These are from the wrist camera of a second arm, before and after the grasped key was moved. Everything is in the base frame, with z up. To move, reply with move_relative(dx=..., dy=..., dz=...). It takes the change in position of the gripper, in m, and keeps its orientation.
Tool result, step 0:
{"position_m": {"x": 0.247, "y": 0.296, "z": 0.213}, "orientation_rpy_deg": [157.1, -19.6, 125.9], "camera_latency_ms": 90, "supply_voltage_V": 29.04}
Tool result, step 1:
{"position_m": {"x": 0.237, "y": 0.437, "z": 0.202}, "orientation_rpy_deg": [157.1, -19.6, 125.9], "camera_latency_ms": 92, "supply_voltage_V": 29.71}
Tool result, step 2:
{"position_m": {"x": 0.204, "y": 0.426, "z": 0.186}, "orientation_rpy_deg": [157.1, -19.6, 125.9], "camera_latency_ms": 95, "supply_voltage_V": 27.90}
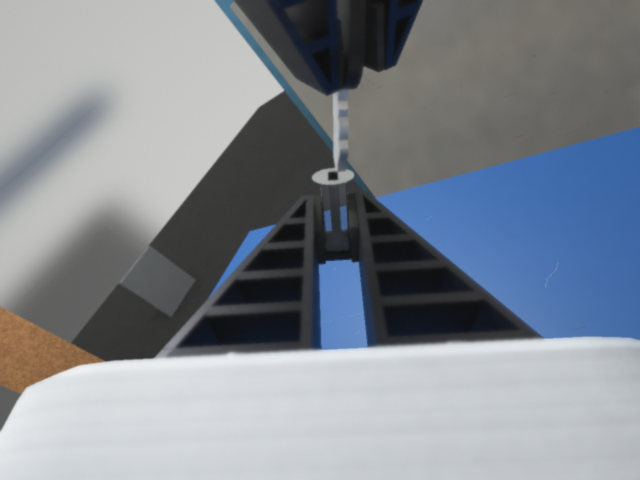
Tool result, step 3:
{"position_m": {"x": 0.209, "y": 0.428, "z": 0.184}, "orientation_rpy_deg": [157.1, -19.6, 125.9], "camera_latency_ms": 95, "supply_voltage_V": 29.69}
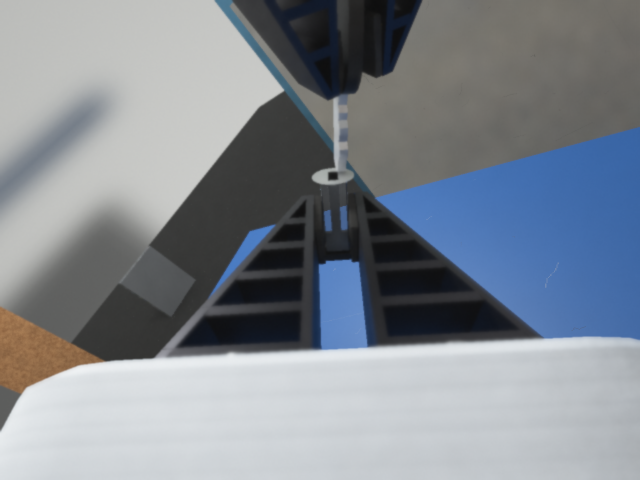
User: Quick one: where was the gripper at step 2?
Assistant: {"x": 0.204, "y": 0.426, "z": 0.186}

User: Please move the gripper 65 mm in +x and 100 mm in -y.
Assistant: move_relative(dx=0.065, dy=-0.100, dz=0.000)
